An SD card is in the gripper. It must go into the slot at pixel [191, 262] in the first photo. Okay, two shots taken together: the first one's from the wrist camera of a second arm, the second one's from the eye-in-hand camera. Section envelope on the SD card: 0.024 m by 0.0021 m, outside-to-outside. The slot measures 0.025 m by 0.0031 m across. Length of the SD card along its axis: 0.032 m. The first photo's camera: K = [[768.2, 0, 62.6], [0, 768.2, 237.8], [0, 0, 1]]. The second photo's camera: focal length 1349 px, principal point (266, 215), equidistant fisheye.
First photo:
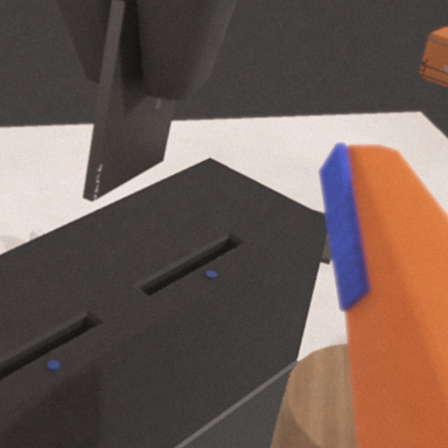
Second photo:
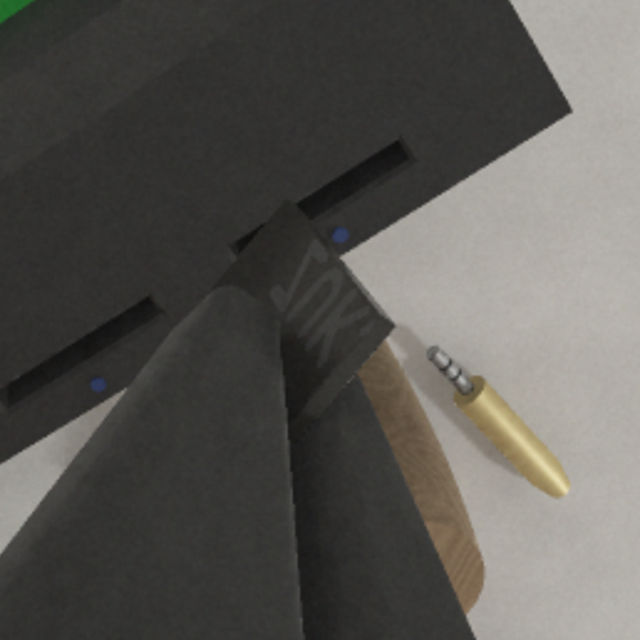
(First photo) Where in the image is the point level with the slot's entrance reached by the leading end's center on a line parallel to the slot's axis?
(121, 269)

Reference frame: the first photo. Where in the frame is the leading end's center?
(125, 179)

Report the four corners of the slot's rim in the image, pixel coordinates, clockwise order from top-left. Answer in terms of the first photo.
(137, 285), (229, 235), (241, 242), (149, 293)

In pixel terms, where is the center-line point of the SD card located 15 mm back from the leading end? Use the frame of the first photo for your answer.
(140, 96)

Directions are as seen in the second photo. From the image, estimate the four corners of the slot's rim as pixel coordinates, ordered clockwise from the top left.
(228, 248), (398, 141), (411, 160), (241, 266)

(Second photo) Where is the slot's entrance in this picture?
(319, 204)

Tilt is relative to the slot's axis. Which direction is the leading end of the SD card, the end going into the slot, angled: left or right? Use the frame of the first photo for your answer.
left

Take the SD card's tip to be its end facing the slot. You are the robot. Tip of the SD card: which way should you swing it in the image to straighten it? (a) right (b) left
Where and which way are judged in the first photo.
a

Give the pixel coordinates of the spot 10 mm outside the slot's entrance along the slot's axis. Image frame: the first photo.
(196, 219)

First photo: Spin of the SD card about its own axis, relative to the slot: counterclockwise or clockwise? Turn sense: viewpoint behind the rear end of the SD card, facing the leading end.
counterclockwise

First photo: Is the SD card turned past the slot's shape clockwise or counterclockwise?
counterclockwise

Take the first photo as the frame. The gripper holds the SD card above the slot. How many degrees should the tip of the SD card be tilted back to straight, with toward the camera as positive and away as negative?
-7°

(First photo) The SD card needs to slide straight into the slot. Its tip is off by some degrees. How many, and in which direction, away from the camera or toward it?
7 degrees, toward the camera.

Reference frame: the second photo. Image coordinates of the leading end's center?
(223, 286)

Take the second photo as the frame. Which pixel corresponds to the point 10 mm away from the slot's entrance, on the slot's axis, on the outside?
(331, 239)

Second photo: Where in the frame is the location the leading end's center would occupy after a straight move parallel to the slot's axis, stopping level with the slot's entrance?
(210, 212)

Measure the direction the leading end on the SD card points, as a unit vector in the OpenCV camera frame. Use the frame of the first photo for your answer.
[-0.12, 0.86, 0.49]

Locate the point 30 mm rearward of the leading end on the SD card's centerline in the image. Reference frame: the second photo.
(295, 412)

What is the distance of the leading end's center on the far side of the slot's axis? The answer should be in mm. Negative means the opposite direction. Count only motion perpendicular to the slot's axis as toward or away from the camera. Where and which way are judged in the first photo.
-4

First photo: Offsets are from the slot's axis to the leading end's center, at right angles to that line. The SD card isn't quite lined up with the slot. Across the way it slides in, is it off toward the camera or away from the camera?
toward

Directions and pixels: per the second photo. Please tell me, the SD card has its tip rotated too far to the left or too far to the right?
Too far to the left.

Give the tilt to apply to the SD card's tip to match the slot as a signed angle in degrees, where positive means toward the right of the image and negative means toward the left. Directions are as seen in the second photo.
+9°
